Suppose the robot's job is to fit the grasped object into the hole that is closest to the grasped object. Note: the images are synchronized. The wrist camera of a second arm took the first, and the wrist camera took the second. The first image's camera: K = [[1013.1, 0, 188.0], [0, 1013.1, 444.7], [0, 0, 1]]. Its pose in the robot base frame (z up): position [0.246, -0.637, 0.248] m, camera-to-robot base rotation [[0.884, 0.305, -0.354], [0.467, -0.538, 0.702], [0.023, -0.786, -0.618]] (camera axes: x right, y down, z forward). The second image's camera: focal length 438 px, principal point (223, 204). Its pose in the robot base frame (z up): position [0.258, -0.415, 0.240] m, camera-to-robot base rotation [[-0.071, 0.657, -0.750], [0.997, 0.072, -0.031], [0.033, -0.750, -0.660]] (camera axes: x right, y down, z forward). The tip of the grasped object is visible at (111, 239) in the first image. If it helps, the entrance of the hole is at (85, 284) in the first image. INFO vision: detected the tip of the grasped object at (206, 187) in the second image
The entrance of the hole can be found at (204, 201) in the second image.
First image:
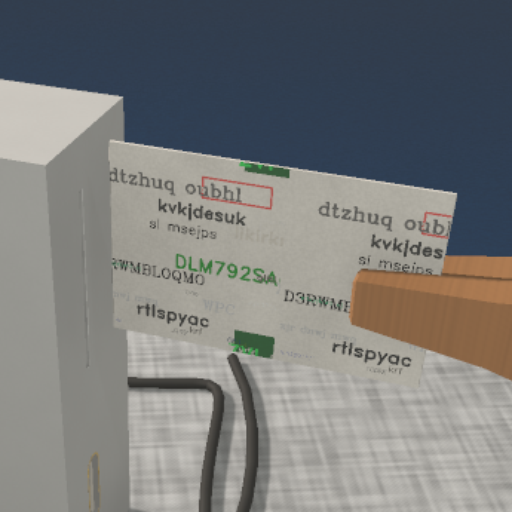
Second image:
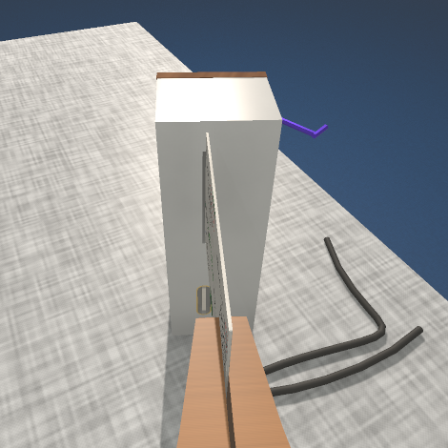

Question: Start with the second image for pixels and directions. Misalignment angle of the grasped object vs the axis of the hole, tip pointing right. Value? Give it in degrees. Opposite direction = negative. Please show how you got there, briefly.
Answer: Tip at (206, 187)
50 mm back along its center line: (215, 282)
If it were straight, that would be at (215, 282)
The difference has a component of 0.0 px left
At about 2.99 px/mm, that's 0.0 / 2.99 = 0.0 mm
Its tail end leans asin(0.0 / 50) = 0° that way
Answer: 0
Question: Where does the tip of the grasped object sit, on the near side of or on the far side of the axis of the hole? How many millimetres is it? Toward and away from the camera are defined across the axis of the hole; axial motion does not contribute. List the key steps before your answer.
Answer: The second image: tip at (206, 187), hole at (204, 201)
The first image: tip at (111, 239), hole at (85, 284)
Let g be the gap along the axis, d the offset away from the second image's camera, and s the offset to the right in the second image
s ≈ 1.3 mm
In the second image it looks -5.9 mm out along the axis: 0.66 g + 0.75 d = -5.9
In the first image it looks 4.9 mm out along the axis: 0.93 g + 0.21 d + 0.29 s = 4.9
Solving: g = 8.3 mm, d = -15.2 mm
Answer: near side, 15.2 mm
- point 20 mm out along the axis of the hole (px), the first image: (152, 297)
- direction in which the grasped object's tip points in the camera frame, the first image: [-0.95, -0.21, 0.24]
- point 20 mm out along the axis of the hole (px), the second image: (207, 233)
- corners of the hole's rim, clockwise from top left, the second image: (202, 152), (207, 152), (206, 242), (202, 243)
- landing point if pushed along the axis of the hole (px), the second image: (205, 175)
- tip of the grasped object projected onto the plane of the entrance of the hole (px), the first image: (82, 234)
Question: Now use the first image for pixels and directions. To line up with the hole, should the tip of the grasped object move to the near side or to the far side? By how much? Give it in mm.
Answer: far side, 7.5 mm
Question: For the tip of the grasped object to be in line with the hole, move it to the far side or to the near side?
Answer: far side
